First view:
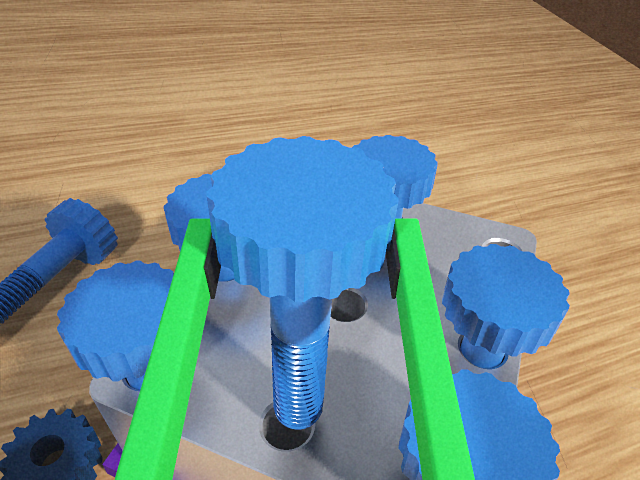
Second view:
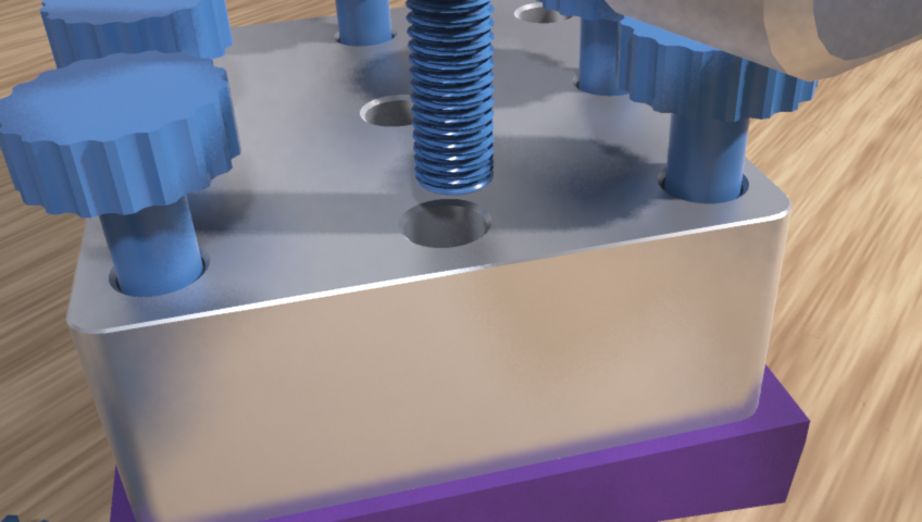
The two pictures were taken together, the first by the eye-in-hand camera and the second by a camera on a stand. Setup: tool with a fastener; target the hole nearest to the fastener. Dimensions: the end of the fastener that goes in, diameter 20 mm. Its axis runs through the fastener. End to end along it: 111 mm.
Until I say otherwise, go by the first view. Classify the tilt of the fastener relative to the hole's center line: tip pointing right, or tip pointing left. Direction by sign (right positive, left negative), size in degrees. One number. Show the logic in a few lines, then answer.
Tip at (298, 407)
50 mm back along its center line: (300, 332)
If it were straight, that would be at (295, 332)
The difference has a component of 4.7 px right
At about 2.99 px/mm, that's 4.7 / 2.99 = 1.6 mm
Its tail end leans asin(1.6 / 50) = 2° that way, so its tip points left
So: -2

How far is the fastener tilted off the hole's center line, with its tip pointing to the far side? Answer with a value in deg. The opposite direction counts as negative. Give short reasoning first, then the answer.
If it were straight, the fastener would be seen about 29° from end-on
It's seen about 28° from end-on
Its tail end leans 29 - 28 = 1° to the near side, so its tip points to the far side
So: 1

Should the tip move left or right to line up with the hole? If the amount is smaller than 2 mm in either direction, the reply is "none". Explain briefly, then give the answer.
Tip at (298, 407), hole at (287, 423)
Gap along the axis ≈ 10.3 mm
Pushed straight in, it lands at (298, 419)
Its miss has a component of 11.8 px right
Scale that way ≈ 2.42 px/mm
Offset = 11.8 / 2.42 = 4.9 mm
So: Left

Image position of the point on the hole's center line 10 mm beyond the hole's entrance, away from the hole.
(286, 411)

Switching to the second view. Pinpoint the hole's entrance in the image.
(444, 222)

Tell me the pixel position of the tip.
(454, 177)

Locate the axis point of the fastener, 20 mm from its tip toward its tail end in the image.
(452, 102)

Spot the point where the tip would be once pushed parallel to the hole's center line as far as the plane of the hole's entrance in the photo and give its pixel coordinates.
(456, 213)

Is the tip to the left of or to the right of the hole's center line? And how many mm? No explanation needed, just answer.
3.0 mm right

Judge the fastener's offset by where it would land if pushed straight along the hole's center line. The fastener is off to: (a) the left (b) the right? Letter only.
b
